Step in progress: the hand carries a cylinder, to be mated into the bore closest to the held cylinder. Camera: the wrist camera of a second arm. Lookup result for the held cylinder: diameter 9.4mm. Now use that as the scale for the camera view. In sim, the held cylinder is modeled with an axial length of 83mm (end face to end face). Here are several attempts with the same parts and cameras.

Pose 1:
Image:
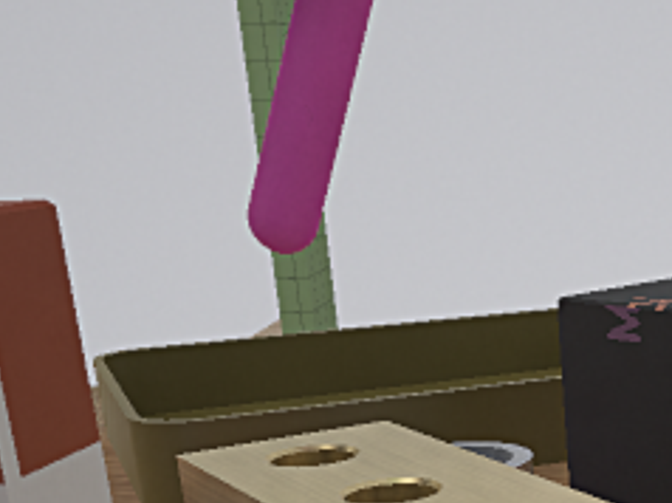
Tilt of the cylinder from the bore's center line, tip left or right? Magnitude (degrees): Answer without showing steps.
20° left
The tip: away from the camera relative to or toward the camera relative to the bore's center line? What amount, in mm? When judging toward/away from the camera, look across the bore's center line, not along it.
5.2 mm away
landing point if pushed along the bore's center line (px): (302, 448)
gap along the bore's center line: 27.3 mm

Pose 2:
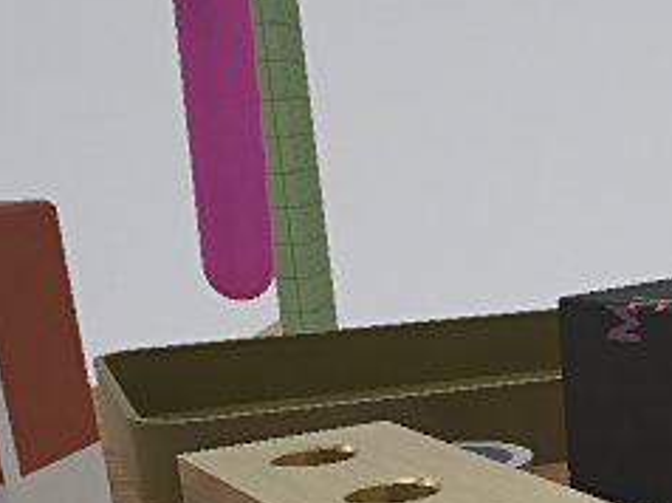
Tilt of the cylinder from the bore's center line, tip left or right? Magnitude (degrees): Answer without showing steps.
3° left
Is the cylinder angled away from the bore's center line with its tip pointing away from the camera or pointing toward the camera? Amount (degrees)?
2° away
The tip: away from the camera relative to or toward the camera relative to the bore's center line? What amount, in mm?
4.0 mm away
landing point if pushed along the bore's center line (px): (264, 453)
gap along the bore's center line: 21.3 mm

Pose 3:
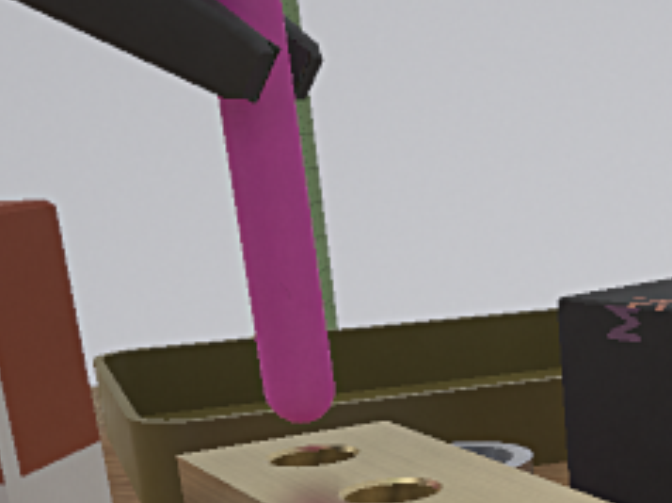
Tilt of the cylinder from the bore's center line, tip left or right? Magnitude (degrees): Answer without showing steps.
1° right
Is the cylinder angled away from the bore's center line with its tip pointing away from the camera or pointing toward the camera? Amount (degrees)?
1° away
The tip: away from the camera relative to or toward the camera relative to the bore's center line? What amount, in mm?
0.2 mm away
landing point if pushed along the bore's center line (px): (308, 455)
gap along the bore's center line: 4.8 mm

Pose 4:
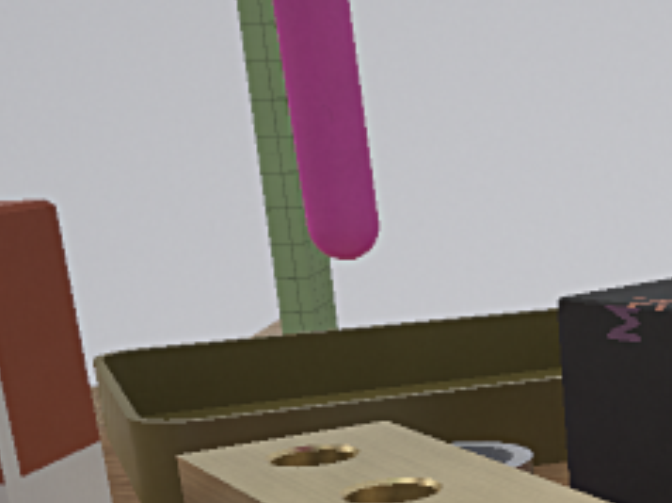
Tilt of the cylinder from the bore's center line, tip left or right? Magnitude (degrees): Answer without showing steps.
1° right
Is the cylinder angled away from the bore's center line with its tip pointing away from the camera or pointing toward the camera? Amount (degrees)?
0°
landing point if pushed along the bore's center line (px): (371, 450)
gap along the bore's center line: 26.3 mm

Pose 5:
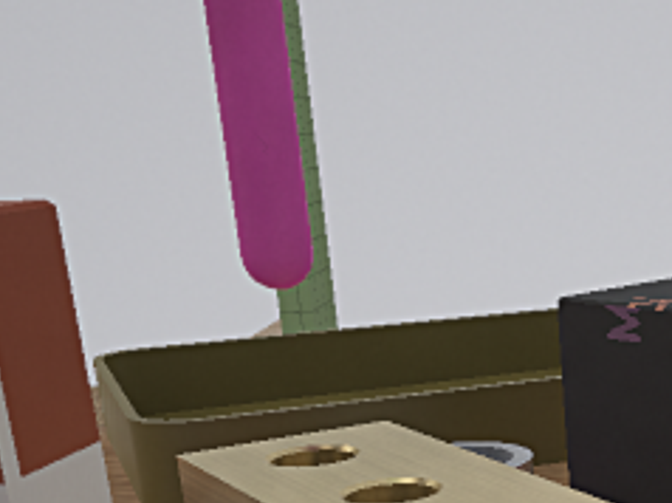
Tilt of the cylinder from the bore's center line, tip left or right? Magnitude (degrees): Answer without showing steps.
0°
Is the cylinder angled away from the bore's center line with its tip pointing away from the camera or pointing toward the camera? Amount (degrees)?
0°
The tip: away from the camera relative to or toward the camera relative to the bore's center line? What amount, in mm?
0.5 mm away
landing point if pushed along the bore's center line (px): (304, 455)
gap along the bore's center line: 22.9 mm
